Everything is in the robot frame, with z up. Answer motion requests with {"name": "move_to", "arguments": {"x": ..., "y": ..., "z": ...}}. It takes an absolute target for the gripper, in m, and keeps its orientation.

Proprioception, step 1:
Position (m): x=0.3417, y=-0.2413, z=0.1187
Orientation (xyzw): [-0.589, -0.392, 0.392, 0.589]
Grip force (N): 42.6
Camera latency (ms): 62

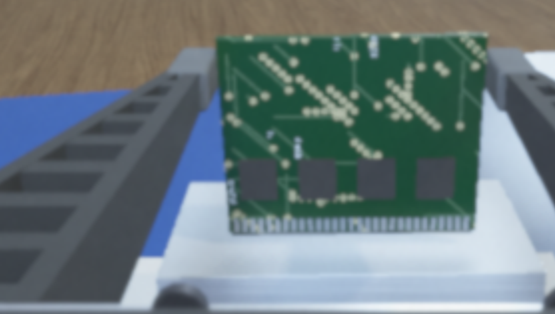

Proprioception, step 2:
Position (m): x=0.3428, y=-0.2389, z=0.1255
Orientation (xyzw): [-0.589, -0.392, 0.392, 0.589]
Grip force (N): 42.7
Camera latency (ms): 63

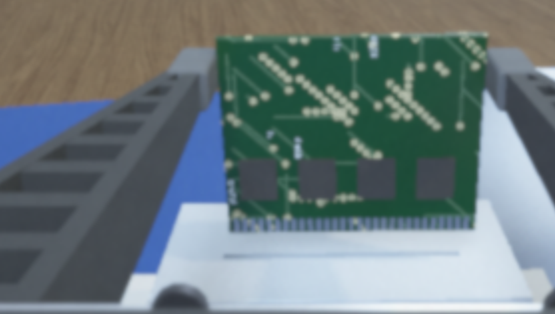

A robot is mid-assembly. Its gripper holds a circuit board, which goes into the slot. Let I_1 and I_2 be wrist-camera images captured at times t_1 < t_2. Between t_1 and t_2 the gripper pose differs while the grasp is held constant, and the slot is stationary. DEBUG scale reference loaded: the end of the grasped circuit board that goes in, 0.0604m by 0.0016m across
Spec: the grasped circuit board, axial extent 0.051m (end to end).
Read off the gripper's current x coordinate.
0.3428

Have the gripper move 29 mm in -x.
{"name": "move_to", "arguments": {"x": 0.3138, "y": -0.2389, "z": 0.1255}}
